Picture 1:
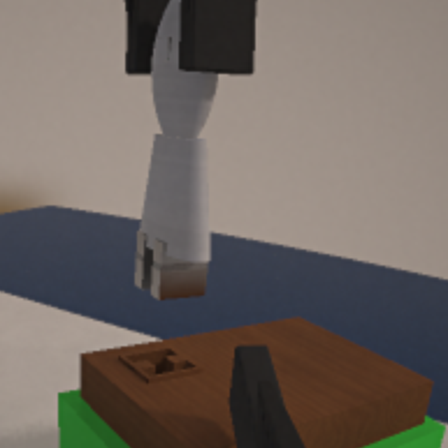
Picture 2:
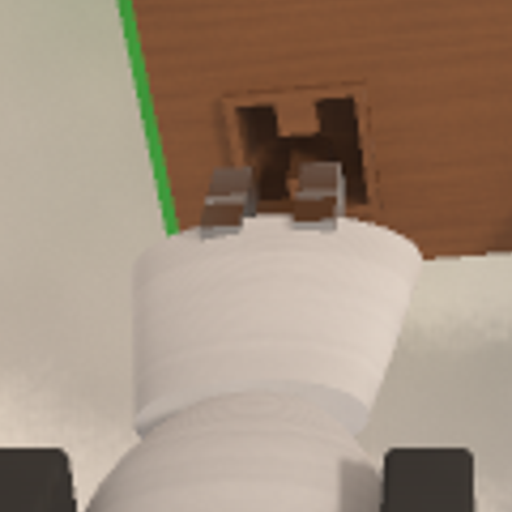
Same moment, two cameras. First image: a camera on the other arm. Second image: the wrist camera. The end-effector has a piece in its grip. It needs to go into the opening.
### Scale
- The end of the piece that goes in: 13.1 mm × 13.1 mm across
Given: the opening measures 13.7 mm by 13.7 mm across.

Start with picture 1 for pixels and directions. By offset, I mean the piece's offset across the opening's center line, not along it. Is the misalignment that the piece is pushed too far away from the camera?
Yes
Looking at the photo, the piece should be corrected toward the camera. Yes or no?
Yes
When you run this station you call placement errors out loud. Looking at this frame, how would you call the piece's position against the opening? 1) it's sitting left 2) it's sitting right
2
